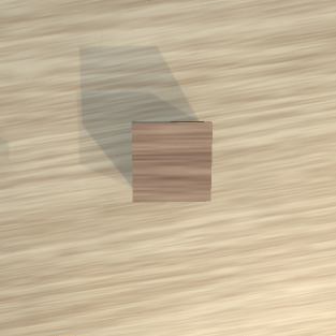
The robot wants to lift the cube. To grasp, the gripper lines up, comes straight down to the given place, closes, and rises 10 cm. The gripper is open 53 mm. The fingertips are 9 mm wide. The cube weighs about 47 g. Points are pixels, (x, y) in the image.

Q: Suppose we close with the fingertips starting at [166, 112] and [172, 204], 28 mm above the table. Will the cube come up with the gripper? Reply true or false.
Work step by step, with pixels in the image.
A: Way in: clear.
The fingers overlap it by 15 mm from their tips.
Width at the pads: 43 mm
Once gripped, the pads press on it head-on.
Weight: about 47 g
Center of mass: [168, 158], 0 mm horizontally from the middle of where it's gripped
The pads can hold that.
Answer: true
